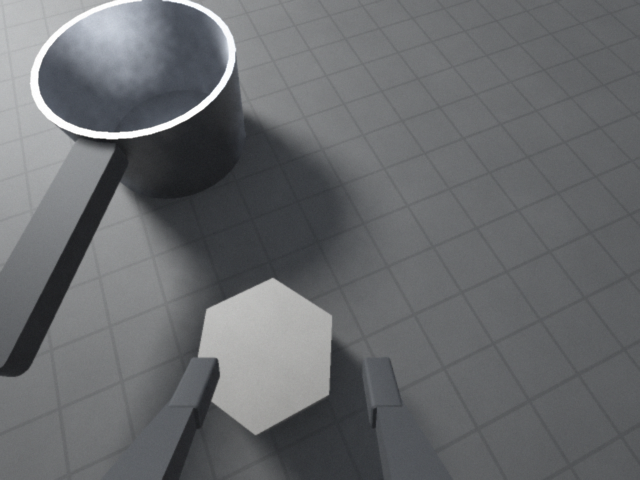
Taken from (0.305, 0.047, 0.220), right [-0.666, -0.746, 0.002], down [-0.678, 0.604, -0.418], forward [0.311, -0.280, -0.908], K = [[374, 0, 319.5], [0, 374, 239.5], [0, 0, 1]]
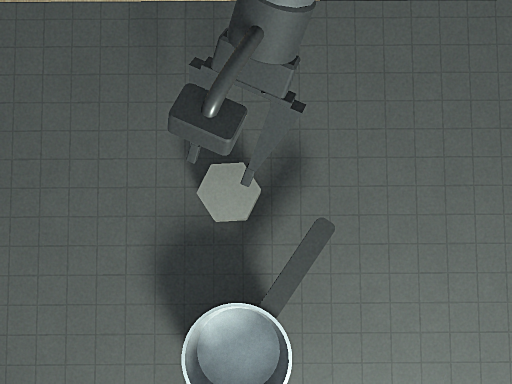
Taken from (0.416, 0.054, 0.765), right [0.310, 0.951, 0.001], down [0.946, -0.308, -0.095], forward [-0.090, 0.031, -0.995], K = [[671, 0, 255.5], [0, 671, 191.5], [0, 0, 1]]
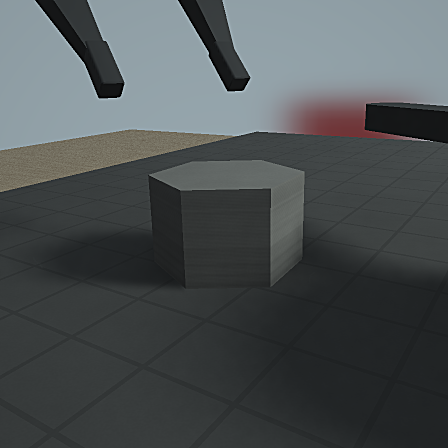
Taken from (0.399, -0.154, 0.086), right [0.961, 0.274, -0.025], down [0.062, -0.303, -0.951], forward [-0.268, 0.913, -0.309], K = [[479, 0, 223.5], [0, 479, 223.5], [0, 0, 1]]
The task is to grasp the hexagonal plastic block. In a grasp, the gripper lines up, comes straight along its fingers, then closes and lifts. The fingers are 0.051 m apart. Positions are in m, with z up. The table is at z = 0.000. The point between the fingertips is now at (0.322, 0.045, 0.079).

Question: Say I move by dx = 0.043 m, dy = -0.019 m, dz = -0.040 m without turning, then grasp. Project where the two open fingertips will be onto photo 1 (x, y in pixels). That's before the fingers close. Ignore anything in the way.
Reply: (220, 282) and (321, 282)

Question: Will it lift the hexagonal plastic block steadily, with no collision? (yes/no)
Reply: no

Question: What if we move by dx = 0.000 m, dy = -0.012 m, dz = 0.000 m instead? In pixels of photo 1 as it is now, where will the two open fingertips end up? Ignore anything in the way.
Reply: (245, 344) and (385, 344)

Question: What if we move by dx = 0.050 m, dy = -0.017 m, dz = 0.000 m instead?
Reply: (182, 242) and (306, 242)

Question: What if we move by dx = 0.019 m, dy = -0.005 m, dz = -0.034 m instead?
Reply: (221, 336) and (333, 335)
